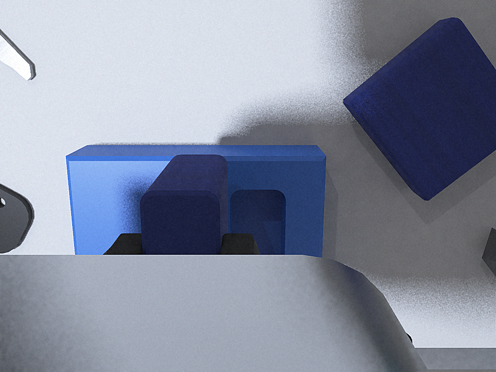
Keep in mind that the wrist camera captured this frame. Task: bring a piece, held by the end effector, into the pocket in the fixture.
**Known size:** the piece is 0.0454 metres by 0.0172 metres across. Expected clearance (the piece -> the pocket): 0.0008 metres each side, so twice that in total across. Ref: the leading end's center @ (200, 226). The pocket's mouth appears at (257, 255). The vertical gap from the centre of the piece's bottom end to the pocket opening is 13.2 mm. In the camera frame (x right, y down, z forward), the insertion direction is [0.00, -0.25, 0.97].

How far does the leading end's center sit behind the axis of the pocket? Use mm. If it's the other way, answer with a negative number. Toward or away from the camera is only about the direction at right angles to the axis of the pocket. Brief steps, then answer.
Leading end at (200, 226), pocket at (257, 255)
Gap along the axis ≈ 13.2 mm
Pushed straight in, it lands at (204, 213)
Its miss has a component of 37.3 px toward the viewer
Scale that way ≈ 2.78 px/mm
Offset = 37.3 / 2.78 = 13.4 mm
Answer: -13.4
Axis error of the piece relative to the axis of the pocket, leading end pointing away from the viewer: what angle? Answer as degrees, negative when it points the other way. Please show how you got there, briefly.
If it were straight, the piece would be seen about 20° from end-on
It's seen about 20° from end-on
Its back end leans 20 - 20 = 0°
Answer: 0
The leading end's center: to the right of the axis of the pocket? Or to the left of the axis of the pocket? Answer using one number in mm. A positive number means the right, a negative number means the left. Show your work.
Leading end at (200, 226), pocket at (257, 255)
Gap along the axis ≈ 13.2 mm
Pushed straight in, it lands at (204, 213)
Its miss has a component of 56.9 px to the left
Scale that way ≈ 2.94 px/mm
Offset = 56.9 / 2.94 = 19.4 mm
Answer: -19.4
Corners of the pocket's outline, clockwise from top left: (229, 189), (286, 189), (283, 317), (230, 317)
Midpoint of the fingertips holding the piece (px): (187, 272)
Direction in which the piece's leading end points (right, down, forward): [0.00, -0.25, 0.97]
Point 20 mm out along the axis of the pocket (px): (258, 281)
